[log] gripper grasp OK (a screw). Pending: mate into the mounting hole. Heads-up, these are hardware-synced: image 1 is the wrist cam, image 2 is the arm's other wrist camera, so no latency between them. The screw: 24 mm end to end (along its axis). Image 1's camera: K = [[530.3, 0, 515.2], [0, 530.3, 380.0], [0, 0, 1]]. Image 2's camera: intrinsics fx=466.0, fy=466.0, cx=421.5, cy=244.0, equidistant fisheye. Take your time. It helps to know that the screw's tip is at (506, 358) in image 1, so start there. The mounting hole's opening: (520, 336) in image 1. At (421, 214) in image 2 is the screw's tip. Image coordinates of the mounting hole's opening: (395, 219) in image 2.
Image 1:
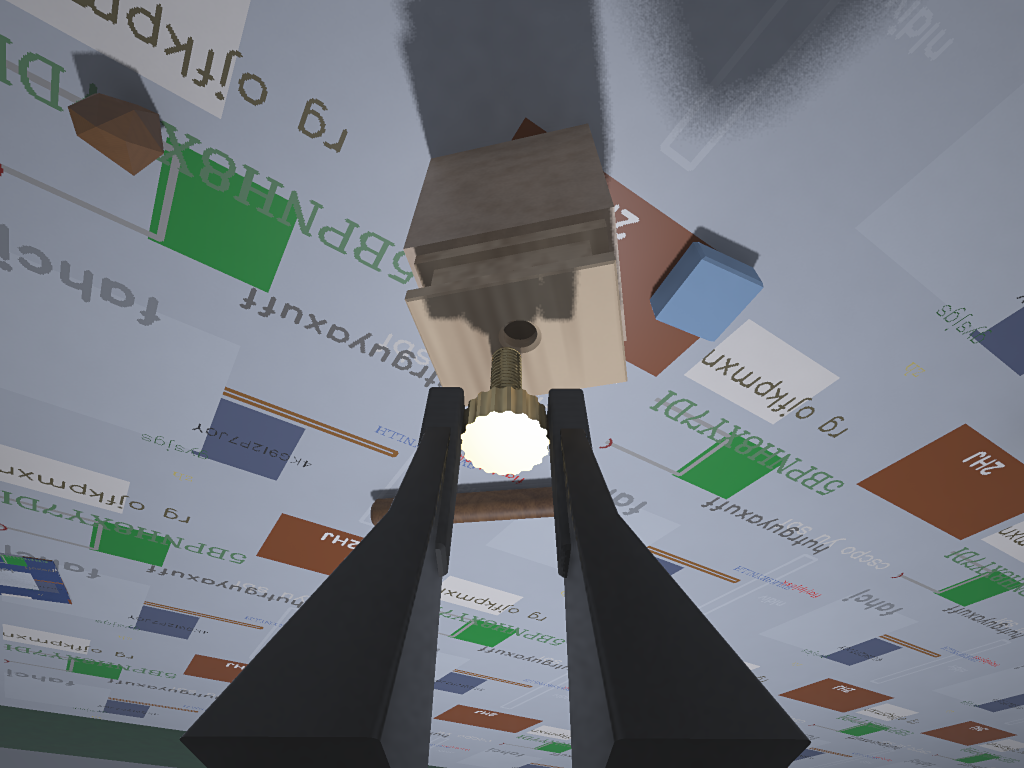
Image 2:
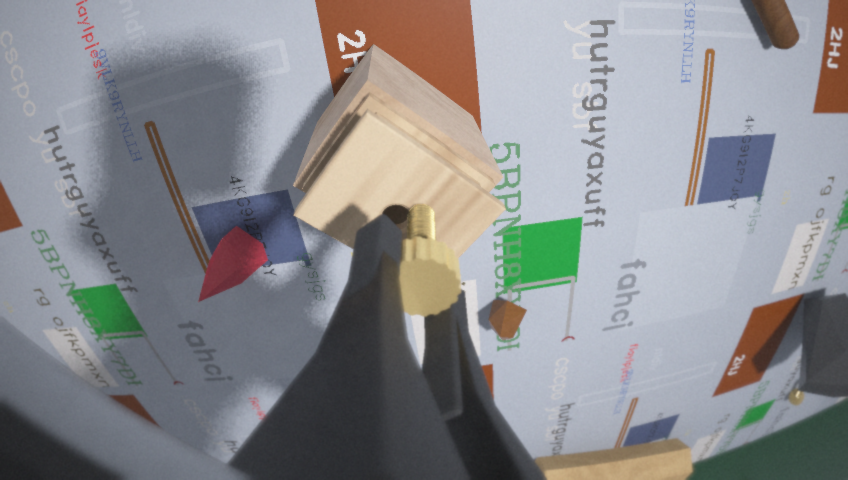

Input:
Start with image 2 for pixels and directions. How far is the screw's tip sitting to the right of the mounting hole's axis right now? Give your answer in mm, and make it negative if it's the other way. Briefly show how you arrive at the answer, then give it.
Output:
Tip at (421, 214), mounting hole at (395, 219)
Gap along the axis ≈ 0.4 mm
Pushed straight in, it lands at (421, 213)
Its miss has a component of 25.6 px right
Scale that way ≈ 4.55 px/mm
Offset = 25.6 / 4.55 = 5.6 mm
Answer: 5.6

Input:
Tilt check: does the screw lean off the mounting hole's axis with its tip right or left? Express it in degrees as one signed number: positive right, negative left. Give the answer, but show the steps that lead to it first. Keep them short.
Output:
Tip at (421, 214)
20 mm back along its center line: (421, 275)
If it were straight, that would be at (428, 270)
The difference has a component of 7.6 px left
At about 5.43 px/mm, that's 7.6 / 5.43 = 1.4 mm
Its rear end leans asin(1.4 / 20) = 4° that way, so its tip points right
Answer: 4

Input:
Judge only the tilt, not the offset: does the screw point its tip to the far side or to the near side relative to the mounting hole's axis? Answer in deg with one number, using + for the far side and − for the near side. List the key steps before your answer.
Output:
If it were straight, the screw would be seen about 31° from end-on
It's seen about 34° from end-on
Its rear end leans 34 - 31 = 3° to the far side, so its tip points to the near side
Answer: -3

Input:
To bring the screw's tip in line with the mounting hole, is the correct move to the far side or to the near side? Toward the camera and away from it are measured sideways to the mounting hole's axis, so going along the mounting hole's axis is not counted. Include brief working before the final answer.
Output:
Image 2: tip at (421, 214), mounting hole at (395, 219)
Image 1: tip at (506, 358), mounting hole at (520, 336)
Let g be the gap along the axis, d the offset away from image 2's camera, and s the offset to the right in image 2
s ≈ 5.6 mm
In image 2 it looks -0.9 mm out along the axis: 0.52 g + 0.85 d - 0.04 s = -0.9
In image 1 it looks 4.2 mm out along the axis: 0.62 g - 0.48 d + 0.62 s = 4.2
Solving: g = 0.4 mm, d = -1.0 mm
Answer: far side
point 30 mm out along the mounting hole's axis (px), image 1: (521, 462)
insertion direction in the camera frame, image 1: [0.00, -0.68, 0.73]
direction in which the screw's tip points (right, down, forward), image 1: [0.00, -0.61, 0.79]
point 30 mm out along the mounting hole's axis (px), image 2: (400, 312)
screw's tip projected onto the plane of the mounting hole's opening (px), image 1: (506, 357)

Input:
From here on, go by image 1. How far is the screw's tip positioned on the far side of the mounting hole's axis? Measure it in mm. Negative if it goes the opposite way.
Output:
5.1

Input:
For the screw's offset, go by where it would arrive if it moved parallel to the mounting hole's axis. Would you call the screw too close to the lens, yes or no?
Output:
No

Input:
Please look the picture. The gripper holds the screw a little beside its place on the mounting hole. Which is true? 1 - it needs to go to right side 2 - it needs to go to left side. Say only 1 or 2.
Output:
1
